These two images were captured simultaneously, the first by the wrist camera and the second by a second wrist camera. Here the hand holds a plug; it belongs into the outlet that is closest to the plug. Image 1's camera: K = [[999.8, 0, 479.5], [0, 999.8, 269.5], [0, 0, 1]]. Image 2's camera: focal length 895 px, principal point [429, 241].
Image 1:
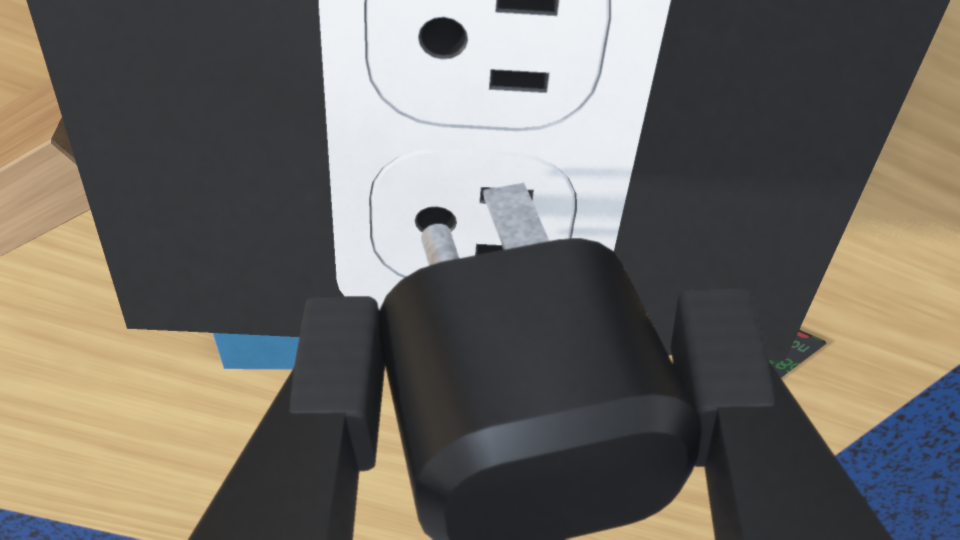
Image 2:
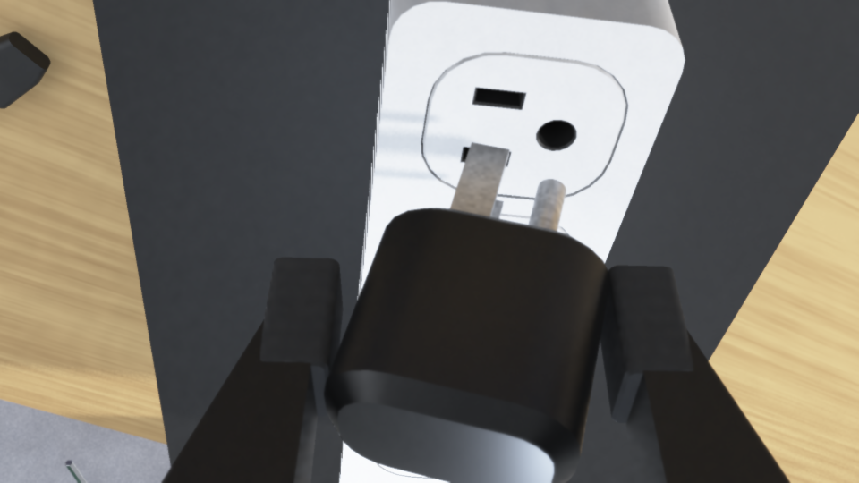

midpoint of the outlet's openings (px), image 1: [471, 223]
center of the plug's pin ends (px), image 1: [472, 227]
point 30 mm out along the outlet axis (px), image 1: [467, 370]
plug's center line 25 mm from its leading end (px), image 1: [512, 340]
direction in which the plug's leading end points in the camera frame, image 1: [-0.22, -0.65, 0.73]
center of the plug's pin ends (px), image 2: [518, 180]
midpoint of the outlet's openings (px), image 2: [522, 131]
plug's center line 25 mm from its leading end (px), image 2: [485, 297]
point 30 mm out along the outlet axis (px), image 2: [533, 264]
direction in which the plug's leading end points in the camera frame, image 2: [0.26, -0.75, 0.61]
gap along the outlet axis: 6.2 mm
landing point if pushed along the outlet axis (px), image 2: [516, 155]
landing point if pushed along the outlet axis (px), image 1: [473, 199]
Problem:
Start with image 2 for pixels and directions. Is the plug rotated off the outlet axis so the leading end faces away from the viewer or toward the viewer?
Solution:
toward
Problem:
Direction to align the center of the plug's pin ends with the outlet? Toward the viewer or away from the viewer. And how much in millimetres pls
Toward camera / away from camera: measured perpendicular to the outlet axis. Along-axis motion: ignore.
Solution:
5.1 mm toward
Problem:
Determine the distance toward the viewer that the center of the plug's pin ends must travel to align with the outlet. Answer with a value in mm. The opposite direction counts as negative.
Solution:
5.1
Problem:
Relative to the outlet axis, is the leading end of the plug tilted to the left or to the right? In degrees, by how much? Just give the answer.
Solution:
14° right
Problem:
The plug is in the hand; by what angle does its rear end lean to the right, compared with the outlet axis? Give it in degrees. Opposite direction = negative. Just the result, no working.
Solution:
-14
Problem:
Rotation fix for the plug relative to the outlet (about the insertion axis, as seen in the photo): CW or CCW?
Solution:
CW
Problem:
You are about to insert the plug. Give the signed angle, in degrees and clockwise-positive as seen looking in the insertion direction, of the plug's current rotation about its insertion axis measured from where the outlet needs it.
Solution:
-6°
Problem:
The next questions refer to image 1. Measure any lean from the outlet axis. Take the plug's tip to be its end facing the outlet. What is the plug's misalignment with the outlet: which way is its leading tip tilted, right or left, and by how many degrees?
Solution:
Left, 14 degrees
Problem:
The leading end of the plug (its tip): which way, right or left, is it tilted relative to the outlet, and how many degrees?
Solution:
Left, 14°
